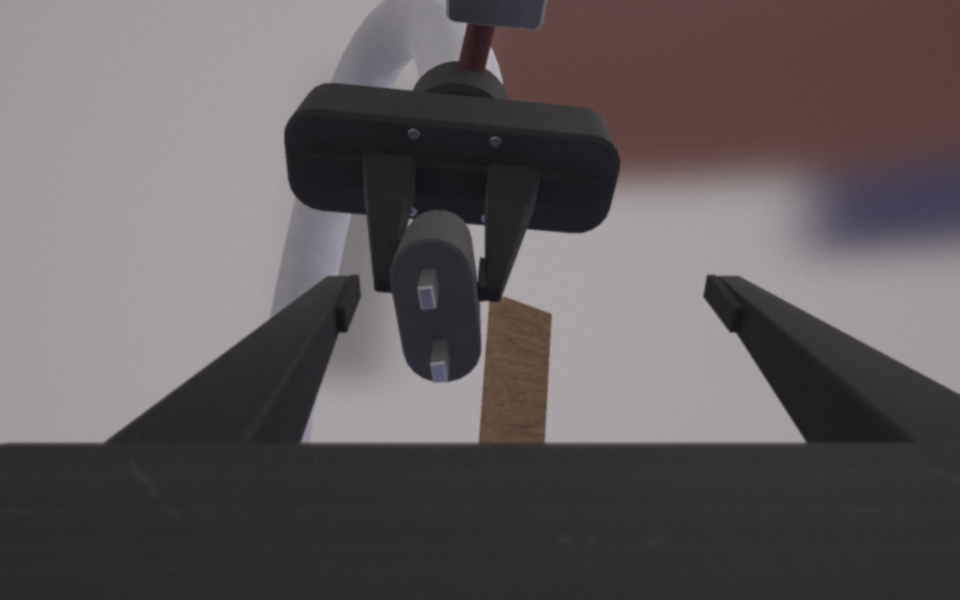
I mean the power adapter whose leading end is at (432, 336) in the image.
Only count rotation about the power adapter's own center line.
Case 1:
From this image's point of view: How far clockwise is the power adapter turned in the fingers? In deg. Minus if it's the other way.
-13

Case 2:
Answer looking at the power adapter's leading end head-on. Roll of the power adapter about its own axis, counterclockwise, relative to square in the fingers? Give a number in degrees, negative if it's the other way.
13

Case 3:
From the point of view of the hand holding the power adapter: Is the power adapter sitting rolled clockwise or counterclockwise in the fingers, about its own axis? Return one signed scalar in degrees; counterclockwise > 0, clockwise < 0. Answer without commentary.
-13

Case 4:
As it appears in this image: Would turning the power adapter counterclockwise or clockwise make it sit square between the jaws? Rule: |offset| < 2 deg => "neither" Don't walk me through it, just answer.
Clockwise
